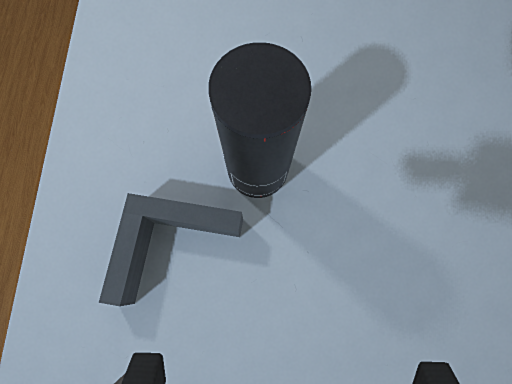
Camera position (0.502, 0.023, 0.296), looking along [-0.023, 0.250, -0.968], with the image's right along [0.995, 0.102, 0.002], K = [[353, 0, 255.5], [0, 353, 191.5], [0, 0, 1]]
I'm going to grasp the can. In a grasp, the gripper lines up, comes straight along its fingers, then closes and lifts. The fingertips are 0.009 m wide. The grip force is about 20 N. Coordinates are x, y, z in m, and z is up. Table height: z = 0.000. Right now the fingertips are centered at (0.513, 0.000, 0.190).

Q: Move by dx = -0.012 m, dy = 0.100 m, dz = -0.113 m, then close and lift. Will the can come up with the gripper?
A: No.

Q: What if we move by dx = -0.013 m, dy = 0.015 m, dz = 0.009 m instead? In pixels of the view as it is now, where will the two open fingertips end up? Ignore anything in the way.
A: (115, 307) and (377, 315)
